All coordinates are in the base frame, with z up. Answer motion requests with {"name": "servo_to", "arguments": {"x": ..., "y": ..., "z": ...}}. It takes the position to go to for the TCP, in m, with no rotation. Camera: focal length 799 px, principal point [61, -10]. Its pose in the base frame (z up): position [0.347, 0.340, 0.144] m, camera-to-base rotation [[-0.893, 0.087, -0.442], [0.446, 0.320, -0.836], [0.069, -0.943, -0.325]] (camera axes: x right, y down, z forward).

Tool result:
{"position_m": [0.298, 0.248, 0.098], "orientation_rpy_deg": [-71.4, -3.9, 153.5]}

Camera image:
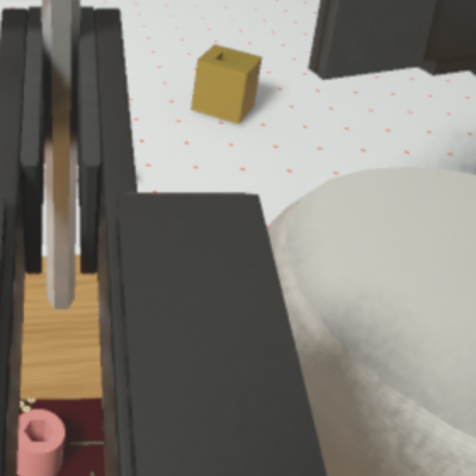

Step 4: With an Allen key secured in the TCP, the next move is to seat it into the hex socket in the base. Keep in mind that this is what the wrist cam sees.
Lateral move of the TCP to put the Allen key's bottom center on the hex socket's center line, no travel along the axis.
{"name": "servo_to", "arguments": {"x": 0.301, "y": 0.250, "z": 0.098}}
